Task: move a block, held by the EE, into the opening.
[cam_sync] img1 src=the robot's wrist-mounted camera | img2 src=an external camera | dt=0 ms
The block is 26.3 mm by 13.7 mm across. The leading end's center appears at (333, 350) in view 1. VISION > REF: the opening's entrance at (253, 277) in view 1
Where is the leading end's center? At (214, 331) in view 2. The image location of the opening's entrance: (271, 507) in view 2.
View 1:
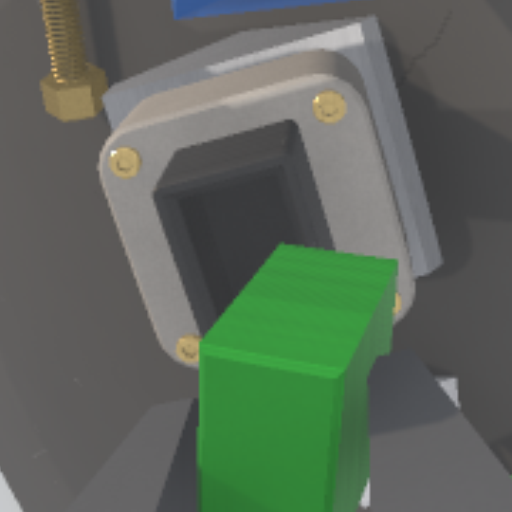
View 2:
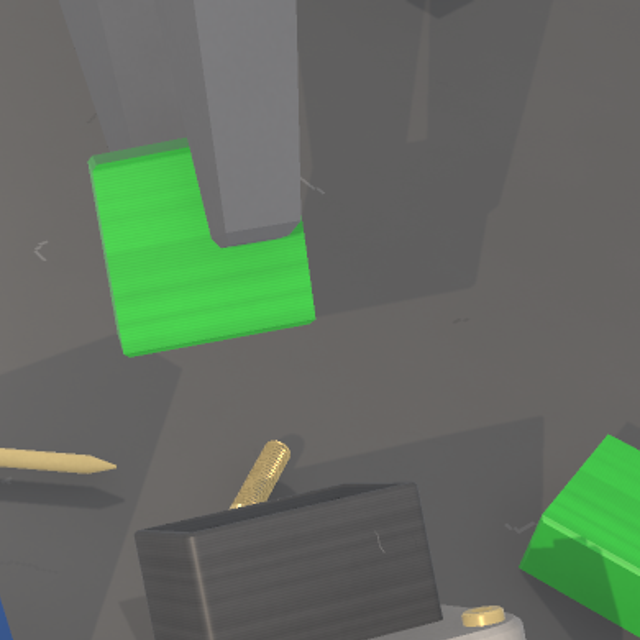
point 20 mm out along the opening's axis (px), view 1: (239, 341)
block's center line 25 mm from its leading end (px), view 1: (267, 468)
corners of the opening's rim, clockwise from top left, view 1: (175, 203), (275, 177), (327, 346), (232, 367)
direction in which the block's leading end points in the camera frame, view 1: [0.36, -0.16, 0.92]
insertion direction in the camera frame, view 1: [0.13, -0.16, 0.98]
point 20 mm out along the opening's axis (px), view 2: (243, 360)
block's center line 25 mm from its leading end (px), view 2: (186, 153)
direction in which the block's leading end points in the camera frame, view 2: [0.19, 0.94, 0.29]
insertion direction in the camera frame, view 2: [0.20, 0.98, 0.05]
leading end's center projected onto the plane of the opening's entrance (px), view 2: (247, 504)
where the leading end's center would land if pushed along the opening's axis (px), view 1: (334, 267)

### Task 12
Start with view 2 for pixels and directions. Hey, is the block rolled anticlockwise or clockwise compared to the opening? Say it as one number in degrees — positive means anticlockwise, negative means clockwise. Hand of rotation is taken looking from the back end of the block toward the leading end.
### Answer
-19

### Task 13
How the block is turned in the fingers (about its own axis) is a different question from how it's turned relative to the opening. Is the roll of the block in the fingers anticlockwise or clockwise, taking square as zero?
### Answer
clockwise

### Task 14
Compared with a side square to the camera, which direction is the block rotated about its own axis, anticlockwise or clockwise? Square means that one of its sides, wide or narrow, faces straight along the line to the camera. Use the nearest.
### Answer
anticlockwise

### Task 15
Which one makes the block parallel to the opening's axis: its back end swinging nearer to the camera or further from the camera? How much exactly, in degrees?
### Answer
further, 14°

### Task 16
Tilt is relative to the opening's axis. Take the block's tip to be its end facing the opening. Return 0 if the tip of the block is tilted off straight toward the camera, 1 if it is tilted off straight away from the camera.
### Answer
1

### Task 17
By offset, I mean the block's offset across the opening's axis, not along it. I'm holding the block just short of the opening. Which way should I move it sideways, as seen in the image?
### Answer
Right.

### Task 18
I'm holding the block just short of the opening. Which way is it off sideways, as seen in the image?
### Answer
Left.

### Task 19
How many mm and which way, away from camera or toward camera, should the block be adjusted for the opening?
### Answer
11.3 mm toward the camera.

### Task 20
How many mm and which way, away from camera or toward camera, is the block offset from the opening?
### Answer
11.3 mm away from the camera.

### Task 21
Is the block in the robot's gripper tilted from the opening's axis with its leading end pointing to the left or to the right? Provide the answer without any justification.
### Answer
left

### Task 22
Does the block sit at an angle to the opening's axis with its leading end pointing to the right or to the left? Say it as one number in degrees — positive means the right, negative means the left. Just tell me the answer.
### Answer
-2

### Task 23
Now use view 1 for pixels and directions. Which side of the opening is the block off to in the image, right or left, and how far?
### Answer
Right, 11.4 mm

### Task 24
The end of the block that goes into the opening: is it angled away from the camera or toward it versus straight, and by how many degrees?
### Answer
Toward the camera, 2°

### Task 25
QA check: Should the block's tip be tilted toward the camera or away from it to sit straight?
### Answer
The tip should be tilted 2° away from the camera.

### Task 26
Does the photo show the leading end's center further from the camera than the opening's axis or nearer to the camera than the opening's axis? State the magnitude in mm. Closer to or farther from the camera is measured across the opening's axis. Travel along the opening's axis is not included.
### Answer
nearer, 2.7 mm

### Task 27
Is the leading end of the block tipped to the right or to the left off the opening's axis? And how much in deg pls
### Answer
right, 14°
